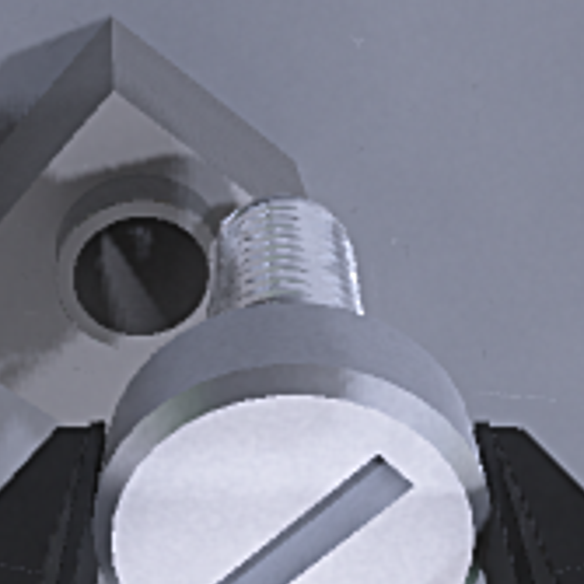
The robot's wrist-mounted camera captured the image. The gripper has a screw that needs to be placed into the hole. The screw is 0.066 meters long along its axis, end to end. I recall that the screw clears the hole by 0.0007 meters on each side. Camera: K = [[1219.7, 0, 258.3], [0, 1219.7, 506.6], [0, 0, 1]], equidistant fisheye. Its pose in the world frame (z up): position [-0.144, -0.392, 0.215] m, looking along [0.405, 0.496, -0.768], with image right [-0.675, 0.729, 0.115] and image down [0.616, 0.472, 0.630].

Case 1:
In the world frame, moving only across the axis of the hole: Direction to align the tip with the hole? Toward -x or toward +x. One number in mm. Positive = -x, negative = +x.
-22
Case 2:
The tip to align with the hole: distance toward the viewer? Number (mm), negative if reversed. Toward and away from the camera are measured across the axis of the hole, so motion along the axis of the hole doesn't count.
-9
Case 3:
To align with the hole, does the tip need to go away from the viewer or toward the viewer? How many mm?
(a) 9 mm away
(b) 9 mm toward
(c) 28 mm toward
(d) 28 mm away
a
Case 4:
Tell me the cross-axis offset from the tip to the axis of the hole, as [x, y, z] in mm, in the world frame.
[22.0, -6.3, 0.0]
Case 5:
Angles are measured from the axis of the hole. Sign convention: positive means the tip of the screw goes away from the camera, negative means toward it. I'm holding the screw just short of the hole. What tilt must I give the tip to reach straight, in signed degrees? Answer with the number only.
-4
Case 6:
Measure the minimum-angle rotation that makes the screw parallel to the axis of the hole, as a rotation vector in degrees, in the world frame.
[-7, -2, 0]
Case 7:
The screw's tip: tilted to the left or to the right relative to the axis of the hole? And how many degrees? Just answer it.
Right, 6°
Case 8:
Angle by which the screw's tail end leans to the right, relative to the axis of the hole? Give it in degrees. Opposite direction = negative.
-6
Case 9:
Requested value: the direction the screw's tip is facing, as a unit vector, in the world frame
[-0.03, 0.12, -0.99]
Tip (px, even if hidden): (281, 256)
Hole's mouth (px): (141, 277)
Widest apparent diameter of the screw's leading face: 129 px
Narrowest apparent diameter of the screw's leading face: 117 px
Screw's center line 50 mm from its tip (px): (289, 454)
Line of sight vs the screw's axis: 24°
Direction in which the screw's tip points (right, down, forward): [0.00, -0.59, 0.81]
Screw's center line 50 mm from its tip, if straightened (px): (343, 475)
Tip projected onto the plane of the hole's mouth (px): (266, 202)
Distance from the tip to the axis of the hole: 23 mm
